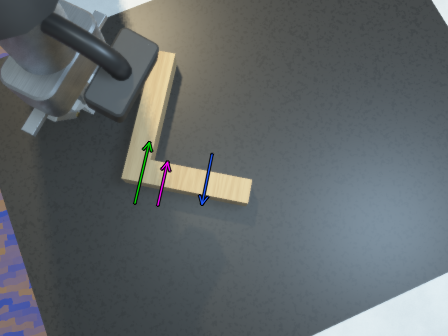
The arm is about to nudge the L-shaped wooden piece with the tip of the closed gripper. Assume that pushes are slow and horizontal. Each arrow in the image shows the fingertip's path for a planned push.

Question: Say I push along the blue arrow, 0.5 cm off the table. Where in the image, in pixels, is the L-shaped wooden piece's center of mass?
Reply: (170, 144)

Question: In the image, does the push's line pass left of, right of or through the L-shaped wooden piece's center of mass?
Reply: Right of it

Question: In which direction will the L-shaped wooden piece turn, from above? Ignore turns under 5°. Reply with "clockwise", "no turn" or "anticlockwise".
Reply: clockwise
